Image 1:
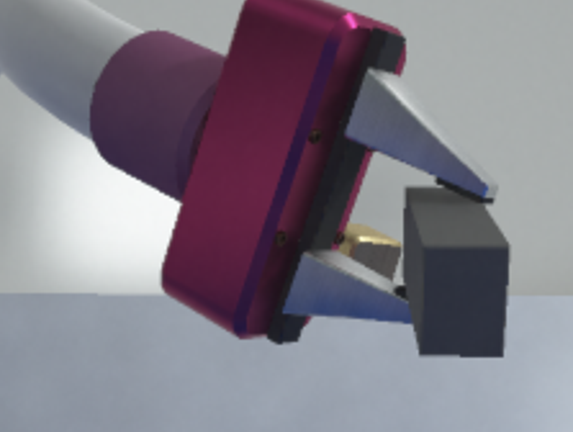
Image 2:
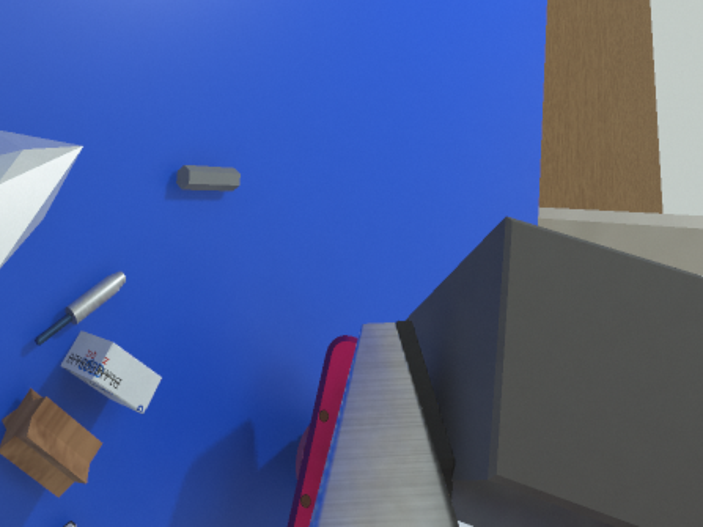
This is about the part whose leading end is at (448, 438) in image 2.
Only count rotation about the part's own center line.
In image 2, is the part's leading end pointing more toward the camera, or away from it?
away
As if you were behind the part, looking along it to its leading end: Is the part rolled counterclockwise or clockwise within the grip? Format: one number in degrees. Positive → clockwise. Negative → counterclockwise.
+19
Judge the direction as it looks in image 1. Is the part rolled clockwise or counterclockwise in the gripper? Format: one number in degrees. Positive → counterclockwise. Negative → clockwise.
+19
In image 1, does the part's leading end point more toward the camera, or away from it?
toward
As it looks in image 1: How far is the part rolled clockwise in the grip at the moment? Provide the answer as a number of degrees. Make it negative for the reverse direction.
-19
